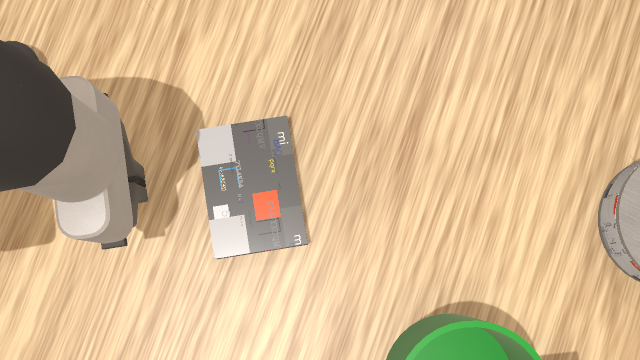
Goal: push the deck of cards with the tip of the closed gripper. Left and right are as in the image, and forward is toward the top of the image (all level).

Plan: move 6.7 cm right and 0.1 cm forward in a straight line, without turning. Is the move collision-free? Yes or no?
No
